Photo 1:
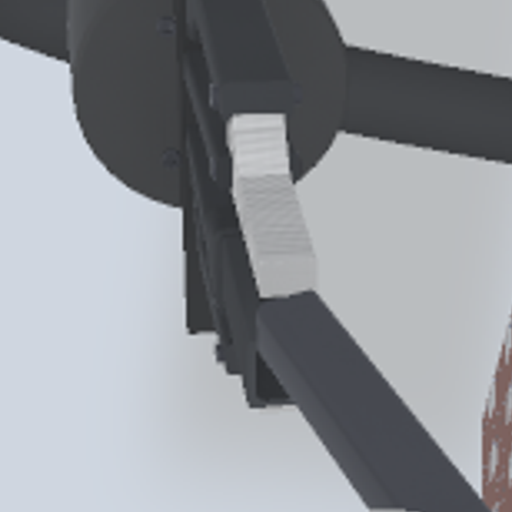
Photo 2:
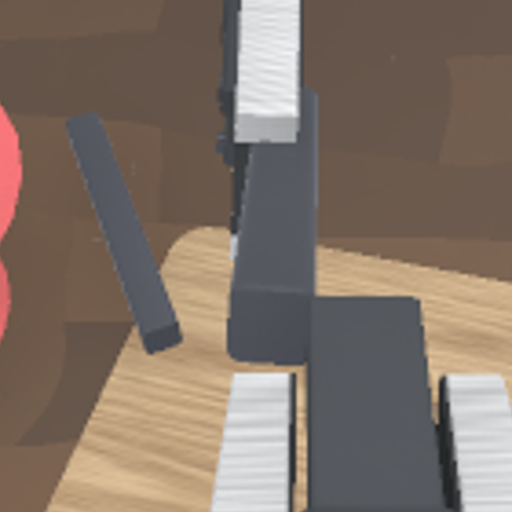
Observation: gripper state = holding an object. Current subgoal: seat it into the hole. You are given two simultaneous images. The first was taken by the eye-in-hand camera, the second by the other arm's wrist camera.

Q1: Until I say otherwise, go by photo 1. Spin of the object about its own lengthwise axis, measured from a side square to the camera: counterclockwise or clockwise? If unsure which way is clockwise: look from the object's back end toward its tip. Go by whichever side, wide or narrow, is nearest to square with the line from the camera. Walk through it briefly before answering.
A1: Across its tip, its midline runs from [259, 329] to [314, 313]
Square to the camera, that would run from [262, 339] to [311, 303]
So it's rolled about 27° clockwise
Answer: clockwise

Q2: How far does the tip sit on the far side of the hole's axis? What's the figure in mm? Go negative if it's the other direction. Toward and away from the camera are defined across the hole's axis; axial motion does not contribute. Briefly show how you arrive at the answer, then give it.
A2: Photo 1: tip at [287, 321], hole at [288, 372]
Photo 2: tip at [270, 327], hole at [362, 340]
Let g be the gap along the axis, d the offset away from photo 1's camera, and s the offset to the right in photo 1
s ≈ 2.1 mm
In photo 1 it looks -8.0 mm out along the axis: 0.6 g + 0.8 d - 0.01 s = -8.0
In photo 2 it looks 2.3 mm out along the axis: 0.64 g - 0.24 d - 0.73 s = 2.3
Solving: g = 1.8 mm, d = -11.3 mm
Answer: -11.3

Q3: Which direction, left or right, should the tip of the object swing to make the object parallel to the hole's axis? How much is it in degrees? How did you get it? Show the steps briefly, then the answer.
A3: Tip at [287, 321]
30 mm back along its center line: [366, 428]
If it were straight, that would be at [320, 433]
The difference has a component of 46.0 px right
At about 6.85 px/mm, that's 46.0 / 6.85 = 6.7 mm
Its back end leans asin(6.7 / 30) = 13° that way, so its tip points left
Answer: right, 13 degrees

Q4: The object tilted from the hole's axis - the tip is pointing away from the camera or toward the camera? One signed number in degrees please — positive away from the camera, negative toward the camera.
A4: -5
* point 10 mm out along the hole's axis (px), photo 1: [298, 407]
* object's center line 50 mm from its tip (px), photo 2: [281, 188]
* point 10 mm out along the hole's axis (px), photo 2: [359, 291]
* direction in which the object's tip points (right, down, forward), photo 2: [-0.02, 0.32, -0.95]
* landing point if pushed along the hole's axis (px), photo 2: [270, 336]
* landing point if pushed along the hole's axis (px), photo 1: [285, 315]

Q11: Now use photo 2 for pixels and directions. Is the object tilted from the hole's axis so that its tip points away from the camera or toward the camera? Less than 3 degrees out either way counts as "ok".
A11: toward

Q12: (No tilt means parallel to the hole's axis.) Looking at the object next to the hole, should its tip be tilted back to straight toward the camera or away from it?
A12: Its tip should be tilted back away from the camera.
